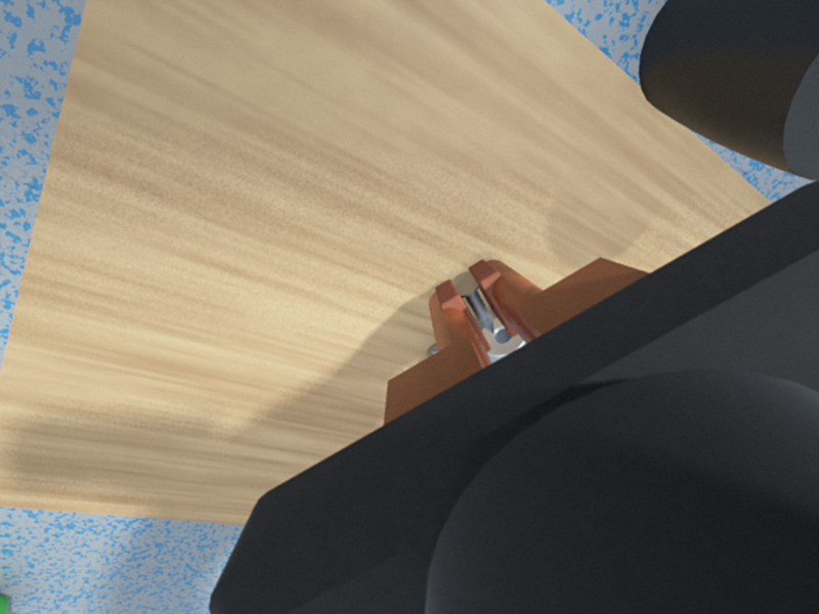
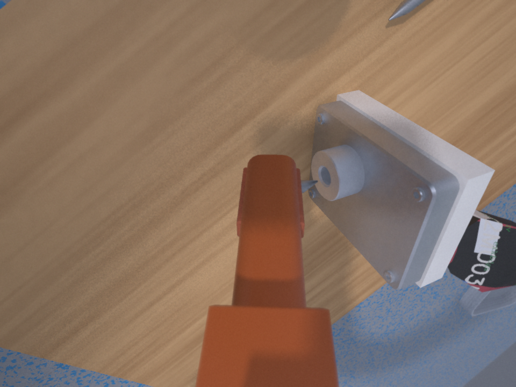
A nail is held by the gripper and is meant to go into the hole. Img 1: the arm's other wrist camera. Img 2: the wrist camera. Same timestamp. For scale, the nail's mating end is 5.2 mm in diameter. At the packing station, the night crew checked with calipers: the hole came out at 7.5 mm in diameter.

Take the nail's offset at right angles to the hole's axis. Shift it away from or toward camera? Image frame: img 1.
Toward

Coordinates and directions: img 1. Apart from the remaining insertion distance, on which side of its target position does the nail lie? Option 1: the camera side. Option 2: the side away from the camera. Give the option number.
2

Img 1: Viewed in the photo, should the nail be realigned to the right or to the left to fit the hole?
Right

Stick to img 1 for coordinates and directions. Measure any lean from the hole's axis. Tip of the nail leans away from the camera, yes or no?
Yes

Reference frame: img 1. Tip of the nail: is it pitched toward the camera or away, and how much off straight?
Away, 3°

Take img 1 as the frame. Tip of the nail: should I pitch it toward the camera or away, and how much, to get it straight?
Toward, 3°
